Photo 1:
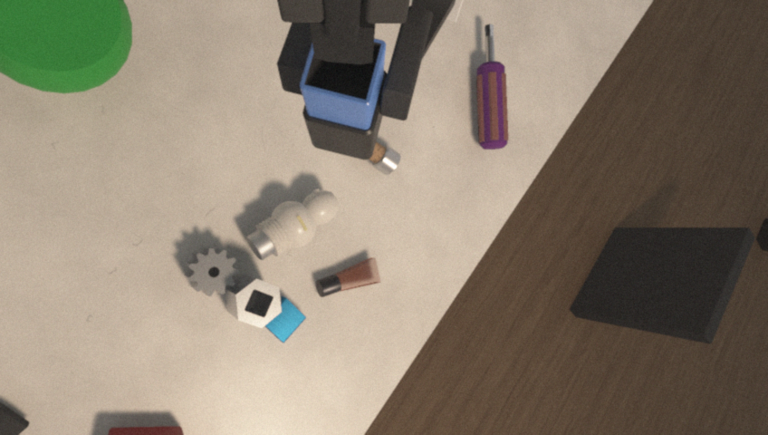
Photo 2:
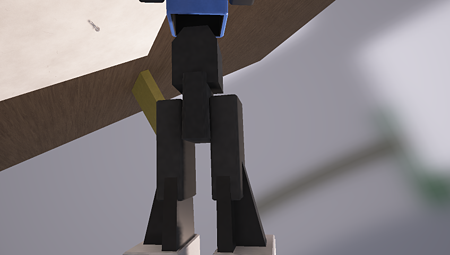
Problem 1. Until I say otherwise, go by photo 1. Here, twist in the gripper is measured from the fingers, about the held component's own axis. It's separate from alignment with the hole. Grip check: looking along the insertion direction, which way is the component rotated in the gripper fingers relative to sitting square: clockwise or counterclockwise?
Clockwise
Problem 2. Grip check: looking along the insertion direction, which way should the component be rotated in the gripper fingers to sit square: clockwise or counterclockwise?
Counterclockwise
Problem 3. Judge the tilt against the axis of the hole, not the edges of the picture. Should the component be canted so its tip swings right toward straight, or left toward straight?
Right
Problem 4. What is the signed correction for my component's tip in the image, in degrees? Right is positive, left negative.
2°
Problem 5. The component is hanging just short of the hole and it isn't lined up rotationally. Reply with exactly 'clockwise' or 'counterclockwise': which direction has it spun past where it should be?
counterclockwise
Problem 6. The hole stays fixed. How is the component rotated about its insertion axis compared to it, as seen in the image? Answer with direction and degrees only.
counterclockwise 11 degrees
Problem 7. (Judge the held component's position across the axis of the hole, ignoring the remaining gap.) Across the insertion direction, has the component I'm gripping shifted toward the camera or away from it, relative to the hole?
It has shifted away from the camera.
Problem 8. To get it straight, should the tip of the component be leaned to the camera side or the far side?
Lean it 3° to the far side.
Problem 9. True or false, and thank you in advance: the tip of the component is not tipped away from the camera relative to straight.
True
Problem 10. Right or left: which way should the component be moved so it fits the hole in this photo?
left
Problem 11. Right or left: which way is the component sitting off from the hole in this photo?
right
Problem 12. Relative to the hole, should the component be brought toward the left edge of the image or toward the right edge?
It should be brought toward the left edge.
